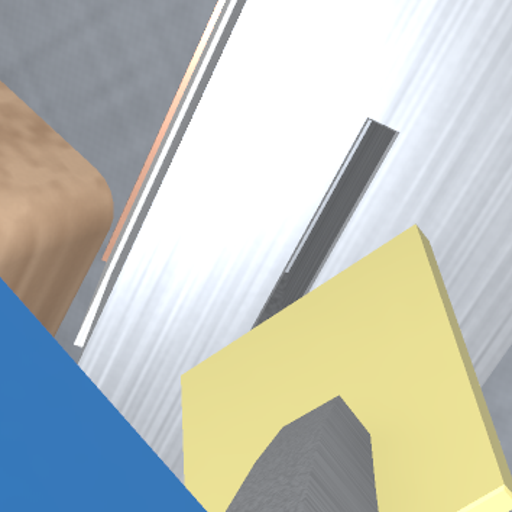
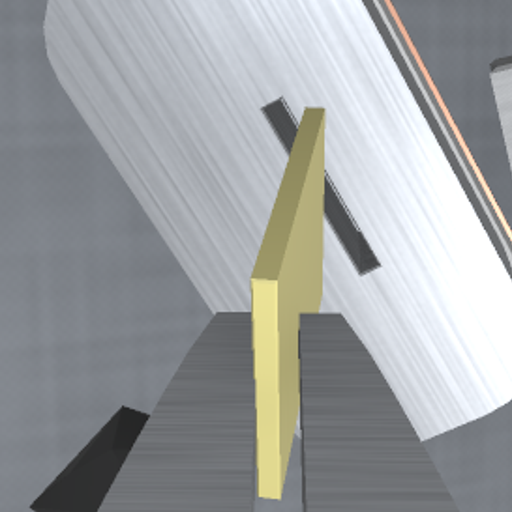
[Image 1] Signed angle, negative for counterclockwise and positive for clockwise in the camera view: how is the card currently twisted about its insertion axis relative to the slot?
29.8°
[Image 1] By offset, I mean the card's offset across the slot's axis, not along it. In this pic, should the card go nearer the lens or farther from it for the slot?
Nearer
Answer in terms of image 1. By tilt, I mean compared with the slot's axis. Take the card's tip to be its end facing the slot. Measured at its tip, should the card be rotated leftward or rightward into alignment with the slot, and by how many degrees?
Rightward, 10.2°
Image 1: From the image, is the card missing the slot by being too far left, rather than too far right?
Yes
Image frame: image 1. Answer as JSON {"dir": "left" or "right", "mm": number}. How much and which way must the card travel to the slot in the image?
{"dir": "right", "mm": 0.6}
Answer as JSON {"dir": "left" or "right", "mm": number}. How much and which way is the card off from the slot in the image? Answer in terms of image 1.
{"dir": "left", "mm": 0.6}
